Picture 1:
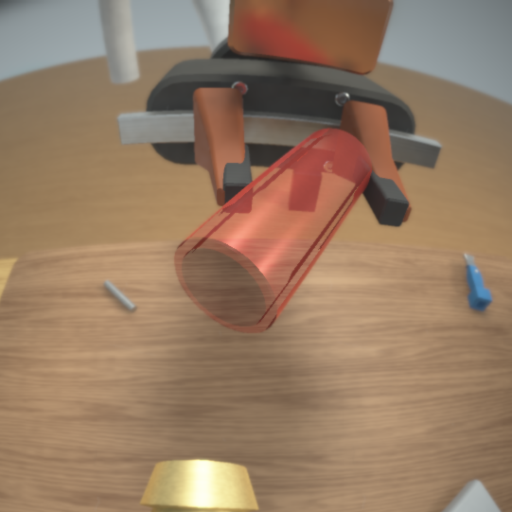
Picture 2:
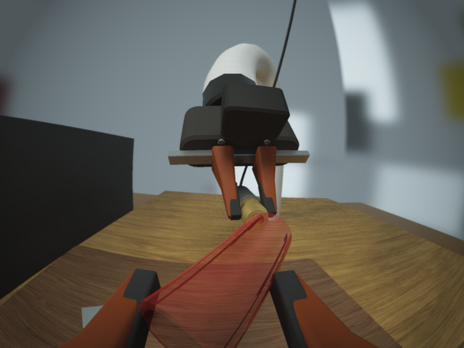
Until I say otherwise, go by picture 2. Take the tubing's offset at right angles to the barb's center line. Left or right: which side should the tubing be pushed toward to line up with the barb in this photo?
right
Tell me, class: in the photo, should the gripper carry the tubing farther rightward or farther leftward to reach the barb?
It should carry it farther rightward.
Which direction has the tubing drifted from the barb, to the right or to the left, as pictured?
It has drifted to the left.
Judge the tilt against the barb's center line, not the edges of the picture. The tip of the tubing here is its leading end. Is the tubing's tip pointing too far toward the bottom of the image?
No
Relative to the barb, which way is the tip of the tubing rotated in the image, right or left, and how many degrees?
Right, 32 degrees
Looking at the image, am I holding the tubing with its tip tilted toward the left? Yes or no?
No
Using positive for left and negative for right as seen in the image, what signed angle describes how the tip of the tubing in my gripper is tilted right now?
-32°
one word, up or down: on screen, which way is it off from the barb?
up
